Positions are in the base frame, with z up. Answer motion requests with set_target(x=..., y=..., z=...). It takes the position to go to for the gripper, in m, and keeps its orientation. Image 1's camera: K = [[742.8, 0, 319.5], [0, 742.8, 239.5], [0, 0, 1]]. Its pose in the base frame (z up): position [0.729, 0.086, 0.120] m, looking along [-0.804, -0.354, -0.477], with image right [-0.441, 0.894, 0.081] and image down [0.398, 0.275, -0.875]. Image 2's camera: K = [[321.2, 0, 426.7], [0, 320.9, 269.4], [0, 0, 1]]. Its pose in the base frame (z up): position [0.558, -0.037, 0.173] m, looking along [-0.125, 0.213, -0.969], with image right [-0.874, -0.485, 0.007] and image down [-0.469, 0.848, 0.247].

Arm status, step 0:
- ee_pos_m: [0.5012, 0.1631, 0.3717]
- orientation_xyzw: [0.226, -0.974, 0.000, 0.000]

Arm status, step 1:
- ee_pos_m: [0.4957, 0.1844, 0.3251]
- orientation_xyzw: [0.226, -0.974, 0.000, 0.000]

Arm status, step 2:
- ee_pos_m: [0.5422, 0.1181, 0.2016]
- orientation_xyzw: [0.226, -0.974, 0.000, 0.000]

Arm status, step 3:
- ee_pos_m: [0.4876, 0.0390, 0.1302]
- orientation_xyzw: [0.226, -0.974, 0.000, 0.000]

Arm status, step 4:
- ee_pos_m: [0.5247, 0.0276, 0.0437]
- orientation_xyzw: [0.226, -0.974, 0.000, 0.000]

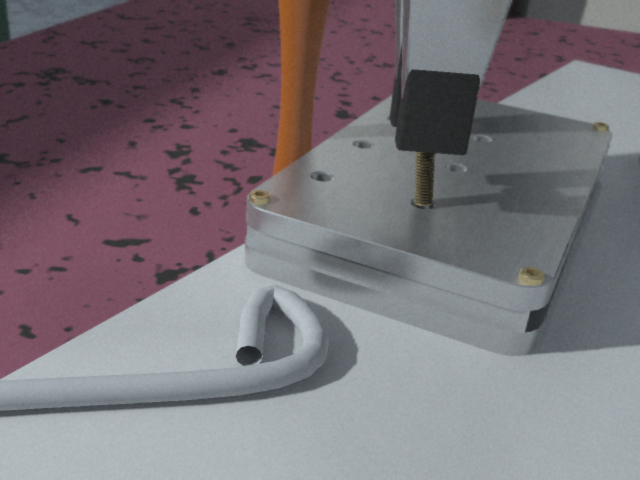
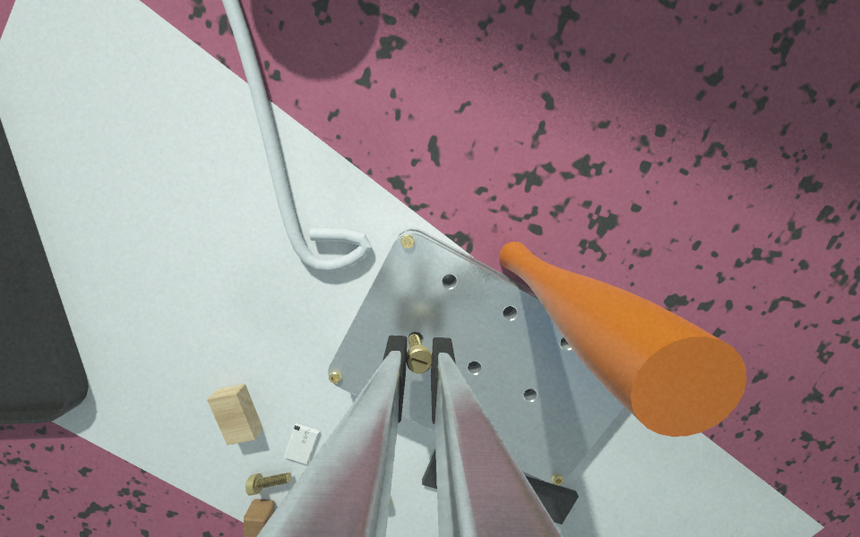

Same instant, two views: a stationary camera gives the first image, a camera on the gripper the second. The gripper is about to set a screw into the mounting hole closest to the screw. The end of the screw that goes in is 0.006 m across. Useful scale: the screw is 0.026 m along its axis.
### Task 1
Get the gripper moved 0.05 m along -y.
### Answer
set_target(x=0.5247, y=-0.0224, z=0.0437)
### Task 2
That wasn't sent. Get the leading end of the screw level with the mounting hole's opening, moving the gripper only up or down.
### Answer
set_target(x=0.5247, y=0.0276, z=0.0431)
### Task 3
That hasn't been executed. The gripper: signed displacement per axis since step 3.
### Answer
[0.0371, -0.0114, -0.0865]
